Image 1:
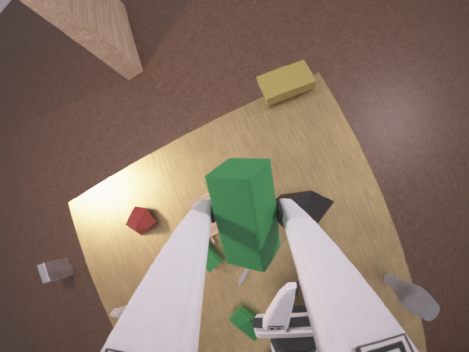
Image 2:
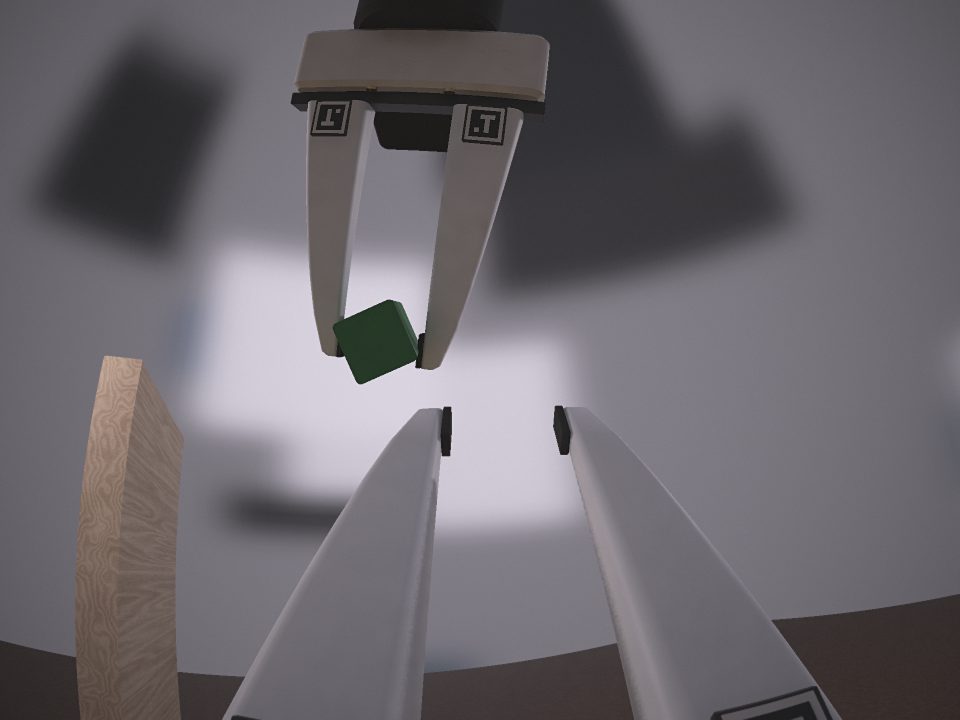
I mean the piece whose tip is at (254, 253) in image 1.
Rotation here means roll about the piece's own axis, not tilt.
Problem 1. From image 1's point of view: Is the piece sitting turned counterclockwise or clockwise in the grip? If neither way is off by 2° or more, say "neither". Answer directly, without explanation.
Clockwise
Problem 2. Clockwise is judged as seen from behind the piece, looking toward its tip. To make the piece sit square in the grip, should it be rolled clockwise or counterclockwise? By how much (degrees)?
Counterclockwise, 31°
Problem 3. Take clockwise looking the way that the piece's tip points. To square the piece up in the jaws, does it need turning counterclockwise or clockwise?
Counterclockwise
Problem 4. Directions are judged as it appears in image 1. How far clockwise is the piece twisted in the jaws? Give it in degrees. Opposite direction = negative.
+31
